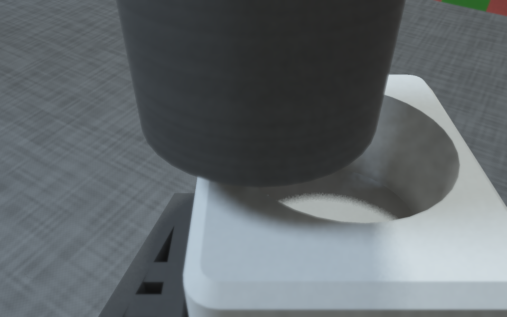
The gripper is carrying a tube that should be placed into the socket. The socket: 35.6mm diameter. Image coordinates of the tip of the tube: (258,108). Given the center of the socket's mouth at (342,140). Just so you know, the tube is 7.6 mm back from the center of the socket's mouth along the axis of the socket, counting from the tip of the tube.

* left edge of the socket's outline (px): (234,131)
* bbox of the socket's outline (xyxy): [233, 86, 459, 221]
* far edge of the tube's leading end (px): (271,56)
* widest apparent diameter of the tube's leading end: 235 px
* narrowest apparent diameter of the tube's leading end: 130 px
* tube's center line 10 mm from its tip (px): (259,43)
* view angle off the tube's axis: 57 deg
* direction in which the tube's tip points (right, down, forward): [0.00, 0.77, 0.64]
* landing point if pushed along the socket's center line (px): (258,149)
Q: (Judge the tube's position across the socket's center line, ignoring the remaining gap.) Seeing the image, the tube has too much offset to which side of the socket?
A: The left
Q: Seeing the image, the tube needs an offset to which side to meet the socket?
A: The right
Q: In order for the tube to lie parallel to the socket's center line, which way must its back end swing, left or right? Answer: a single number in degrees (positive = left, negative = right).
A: 0
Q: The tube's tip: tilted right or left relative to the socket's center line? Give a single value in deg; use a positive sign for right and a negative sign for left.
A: 0
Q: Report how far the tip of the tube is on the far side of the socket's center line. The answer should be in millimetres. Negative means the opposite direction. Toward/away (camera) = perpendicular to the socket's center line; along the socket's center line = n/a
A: -4.1
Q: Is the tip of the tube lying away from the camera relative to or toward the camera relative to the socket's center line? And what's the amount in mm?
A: 4.1 mm toward
